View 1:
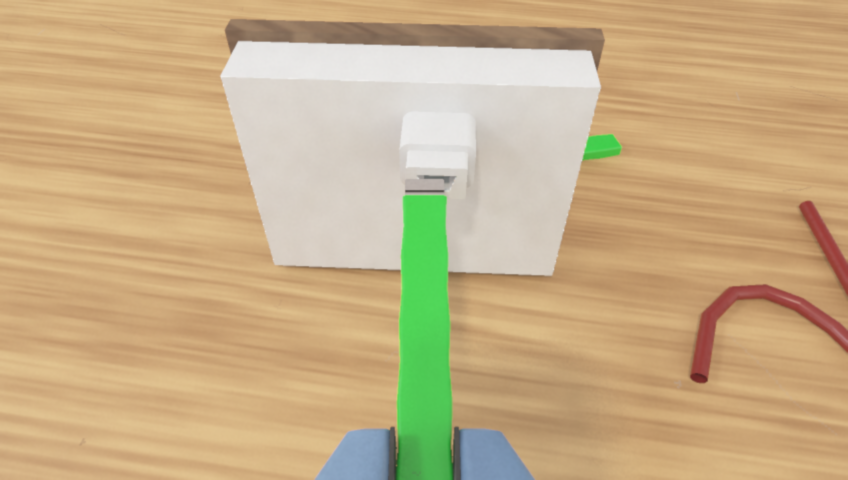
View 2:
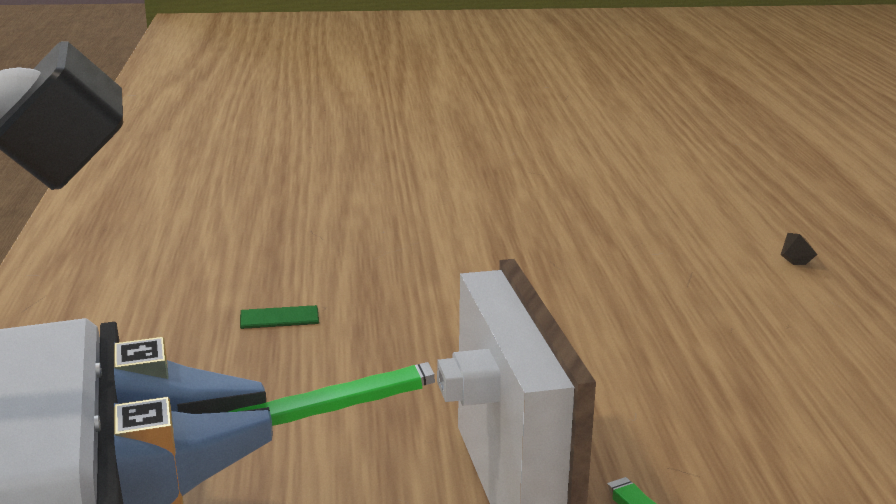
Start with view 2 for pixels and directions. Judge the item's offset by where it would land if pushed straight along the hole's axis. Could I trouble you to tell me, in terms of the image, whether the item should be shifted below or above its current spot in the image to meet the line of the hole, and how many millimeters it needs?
Below, 3 mm

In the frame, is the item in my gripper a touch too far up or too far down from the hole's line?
up

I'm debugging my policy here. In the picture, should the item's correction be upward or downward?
Downward

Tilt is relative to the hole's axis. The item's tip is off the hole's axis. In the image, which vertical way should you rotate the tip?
Down

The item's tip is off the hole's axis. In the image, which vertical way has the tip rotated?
Up

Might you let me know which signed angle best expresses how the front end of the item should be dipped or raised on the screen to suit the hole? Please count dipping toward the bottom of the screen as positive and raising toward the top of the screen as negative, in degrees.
+8°

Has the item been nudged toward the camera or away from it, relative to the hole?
Away from it

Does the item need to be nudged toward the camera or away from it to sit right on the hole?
Toward it

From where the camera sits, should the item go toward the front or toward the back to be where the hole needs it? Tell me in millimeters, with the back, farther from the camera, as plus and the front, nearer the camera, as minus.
-1 mm

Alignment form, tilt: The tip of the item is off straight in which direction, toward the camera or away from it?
The tip is off straight by 2° toward the camera.

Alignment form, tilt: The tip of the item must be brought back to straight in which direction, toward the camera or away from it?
The tip must be brought back 2° away from the camera.

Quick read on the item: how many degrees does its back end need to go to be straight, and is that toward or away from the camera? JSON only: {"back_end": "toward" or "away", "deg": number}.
{"back_end": "toward", "deg": 2}
